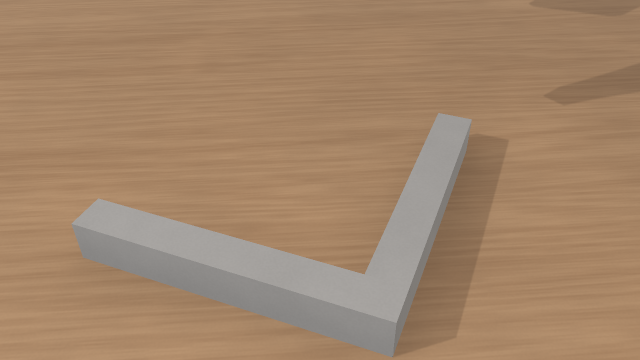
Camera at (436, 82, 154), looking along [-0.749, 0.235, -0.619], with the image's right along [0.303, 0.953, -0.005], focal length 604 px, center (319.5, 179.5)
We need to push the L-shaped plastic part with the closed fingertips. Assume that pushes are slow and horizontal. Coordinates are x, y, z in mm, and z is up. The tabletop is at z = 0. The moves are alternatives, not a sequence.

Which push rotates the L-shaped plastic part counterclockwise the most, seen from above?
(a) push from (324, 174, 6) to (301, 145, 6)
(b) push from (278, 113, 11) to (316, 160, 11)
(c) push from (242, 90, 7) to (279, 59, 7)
(c)

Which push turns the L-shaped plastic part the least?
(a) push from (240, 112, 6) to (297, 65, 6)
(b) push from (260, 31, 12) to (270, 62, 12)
(b)

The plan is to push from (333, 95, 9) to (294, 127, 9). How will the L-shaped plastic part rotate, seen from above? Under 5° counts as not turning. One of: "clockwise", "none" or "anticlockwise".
none
